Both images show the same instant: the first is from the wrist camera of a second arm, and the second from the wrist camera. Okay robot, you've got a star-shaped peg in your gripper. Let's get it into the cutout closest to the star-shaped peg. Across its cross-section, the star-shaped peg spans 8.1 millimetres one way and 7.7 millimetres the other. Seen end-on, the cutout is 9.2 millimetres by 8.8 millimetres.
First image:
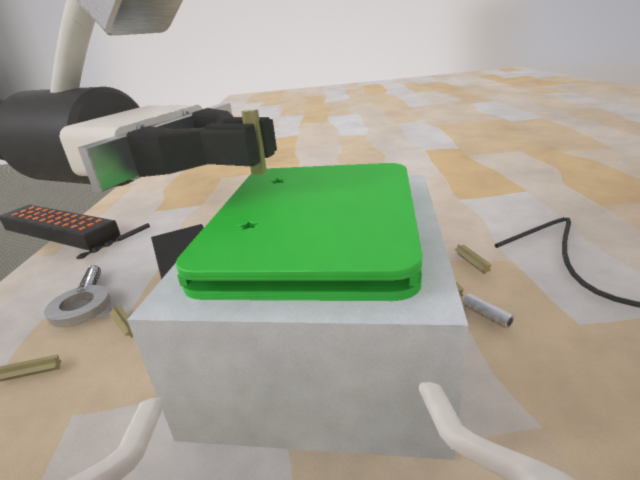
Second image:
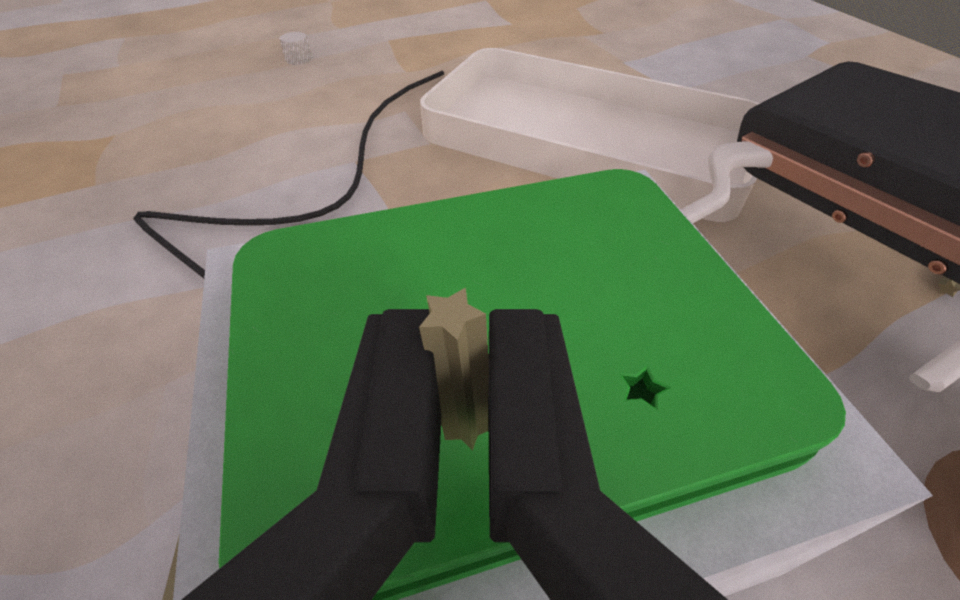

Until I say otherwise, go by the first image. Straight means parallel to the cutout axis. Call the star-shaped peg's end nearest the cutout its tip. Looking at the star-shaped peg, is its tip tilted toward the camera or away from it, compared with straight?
toward
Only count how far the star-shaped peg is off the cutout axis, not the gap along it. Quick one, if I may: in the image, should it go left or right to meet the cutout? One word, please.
right
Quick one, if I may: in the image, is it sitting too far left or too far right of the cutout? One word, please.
left
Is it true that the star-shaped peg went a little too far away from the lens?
No
